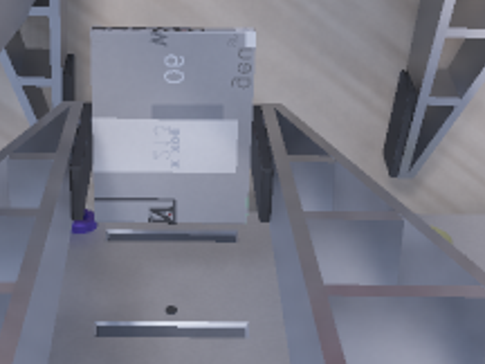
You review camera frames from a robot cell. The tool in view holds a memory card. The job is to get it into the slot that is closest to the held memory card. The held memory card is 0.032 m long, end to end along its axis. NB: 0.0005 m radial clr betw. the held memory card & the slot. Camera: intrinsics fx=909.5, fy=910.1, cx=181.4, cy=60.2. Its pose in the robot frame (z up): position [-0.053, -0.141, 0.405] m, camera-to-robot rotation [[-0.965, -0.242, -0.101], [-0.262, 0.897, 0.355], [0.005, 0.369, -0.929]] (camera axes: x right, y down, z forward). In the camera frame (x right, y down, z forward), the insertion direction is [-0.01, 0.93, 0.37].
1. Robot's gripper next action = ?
It's lined up and straight, so push it straight in.
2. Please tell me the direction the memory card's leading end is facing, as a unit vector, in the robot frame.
[-0.25, 0.97, 0.00]
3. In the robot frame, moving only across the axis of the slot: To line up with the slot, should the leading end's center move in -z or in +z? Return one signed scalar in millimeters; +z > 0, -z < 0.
0
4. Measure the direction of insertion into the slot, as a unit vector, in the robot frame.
[-0.25, 0.97, 0.00]
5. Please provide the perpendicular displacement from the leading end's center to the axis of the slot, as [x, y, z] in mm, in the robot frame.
[-0.2, -0.1, 0.2]
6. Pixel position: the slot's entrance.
(171, 329)
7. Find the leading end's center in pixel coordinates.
(171, 219)
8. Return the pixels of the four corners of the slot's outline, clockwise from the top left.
(97, 322), (245, 324), (246, 335), (95, 334)
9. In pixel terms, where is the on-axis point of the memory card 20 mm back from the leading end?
(172, 104)
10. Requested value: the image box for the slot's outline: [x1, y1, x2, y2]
[95, 322, 246, 335]
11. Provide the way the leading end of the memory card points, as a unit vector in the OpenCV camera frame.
[-0.02, 0.93, 0.37]
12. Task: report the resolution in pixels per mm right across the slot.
6.0
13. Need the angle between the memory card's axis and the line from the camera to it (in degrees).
59
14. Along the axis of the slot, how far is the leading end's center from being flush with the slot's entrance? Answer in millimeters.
21 mm
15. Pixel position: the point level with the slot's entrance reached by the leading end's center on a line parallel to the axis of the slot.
(169, 328)
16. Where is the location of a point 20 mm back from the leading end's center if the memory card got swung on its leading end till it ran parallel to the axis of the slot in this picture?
(172, 104)
